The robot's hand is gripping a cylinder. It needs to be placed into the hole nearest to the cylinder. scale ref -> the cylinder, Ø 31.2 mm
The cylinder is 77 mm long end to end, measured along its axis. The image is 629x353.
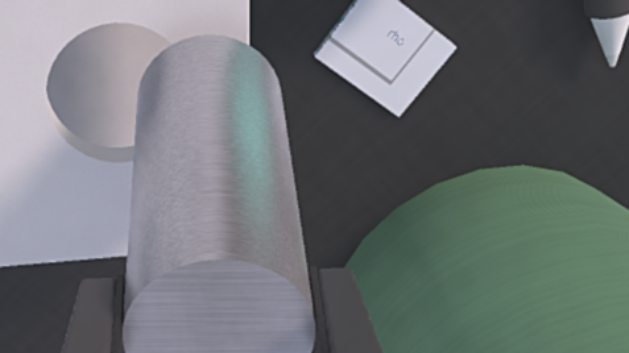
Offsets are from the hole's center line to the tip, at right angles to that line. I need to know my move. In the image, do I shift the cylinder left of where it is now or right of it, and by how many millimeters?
Left of it, 18 mm
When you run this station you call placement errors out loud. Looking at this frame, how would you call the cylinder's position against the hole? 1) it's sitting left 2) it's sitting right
2
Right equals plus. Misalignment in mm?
18 mm
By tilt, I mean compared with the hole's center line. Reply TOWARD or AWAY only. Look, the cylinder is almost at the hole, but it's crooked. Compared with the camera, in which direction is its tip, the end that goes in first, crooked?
TOWARD
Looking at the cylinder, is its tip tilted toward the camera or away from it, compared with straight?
toward
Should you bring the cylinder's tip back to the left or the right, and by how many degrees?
The left, 8°
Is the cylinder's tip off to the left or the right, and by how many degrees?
The right, 8°
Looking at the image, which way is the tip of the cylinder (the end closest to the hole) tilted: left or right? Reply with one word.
right
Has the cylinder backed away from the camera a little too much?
Yes
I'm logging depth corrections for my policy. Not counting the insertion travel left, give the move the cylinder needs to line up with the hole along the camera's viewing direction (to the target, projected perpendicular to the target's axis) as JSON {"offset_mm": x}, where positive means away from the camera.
{"offset_mm": -5}
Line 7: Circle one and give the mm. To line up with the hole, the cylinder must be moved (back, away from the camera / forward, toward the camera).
Forward, toward the camera, 5 mm
